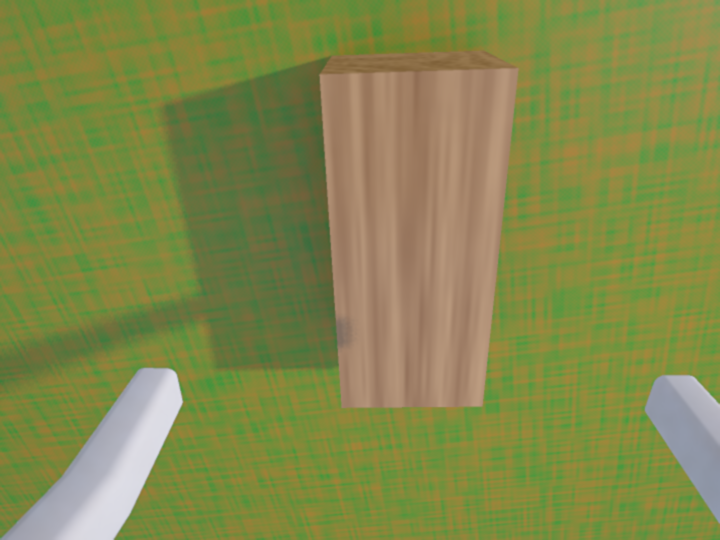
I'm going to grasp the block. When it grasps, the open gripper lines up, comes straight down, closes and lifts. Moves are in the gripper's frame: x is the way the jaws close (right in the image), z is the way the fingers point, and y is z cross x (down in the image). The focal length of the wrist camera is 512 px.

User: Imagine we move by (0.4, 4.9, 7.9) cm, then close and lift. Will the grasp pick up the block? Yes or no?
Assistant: Yes

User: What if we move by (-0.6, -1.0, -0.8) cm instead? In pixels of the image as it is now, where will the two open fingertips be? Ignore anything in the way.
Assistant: (130, 378) and (649, 385)
